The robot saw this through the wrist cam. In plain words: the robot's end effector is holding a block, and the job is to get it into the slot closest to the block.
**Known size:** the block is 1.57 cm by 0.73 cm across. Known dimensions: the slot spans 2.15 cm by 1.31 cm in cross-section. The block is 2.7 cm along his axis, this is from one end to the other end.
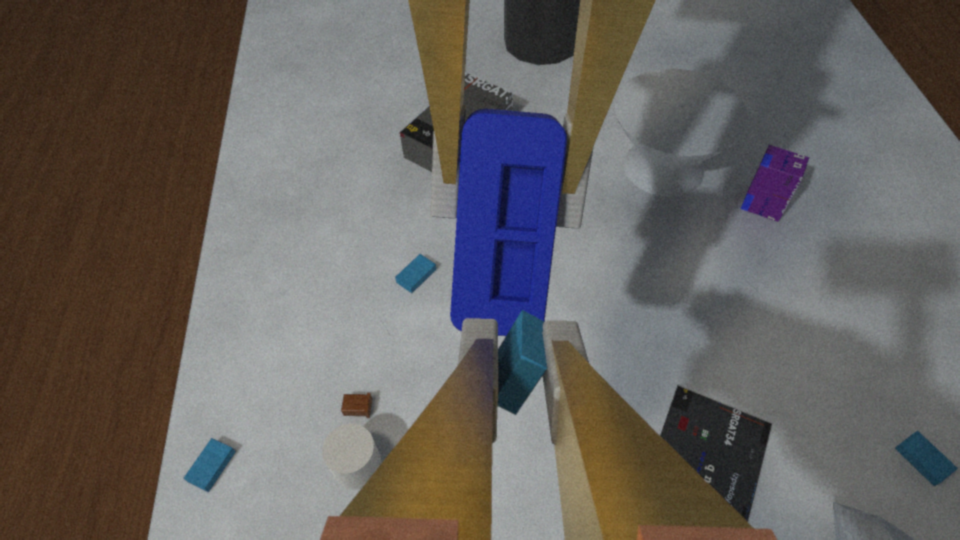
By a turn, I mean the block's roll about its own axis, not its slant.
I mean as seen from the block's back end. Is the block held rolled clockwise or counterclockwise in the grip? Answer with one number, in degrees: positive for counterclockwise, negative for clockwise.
-27.6
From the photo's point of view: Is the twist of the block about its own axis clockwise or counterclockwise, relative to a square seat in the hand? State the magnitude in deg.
clockwise, 27.6°
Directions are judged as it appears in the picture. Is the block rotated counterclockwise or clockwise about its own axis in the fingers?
clockwise
